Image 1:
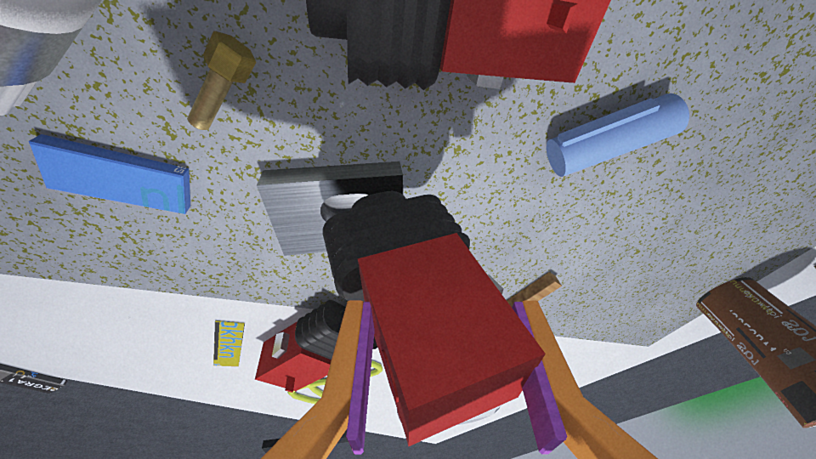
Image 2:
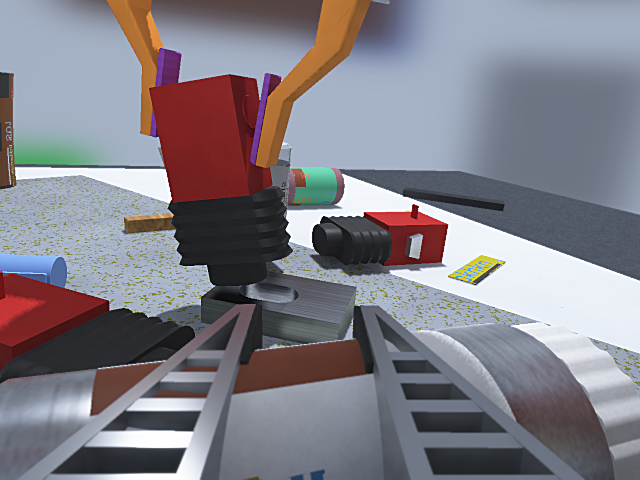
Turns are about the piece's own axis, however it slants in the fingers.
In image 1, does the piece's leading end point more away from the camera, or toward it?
Away
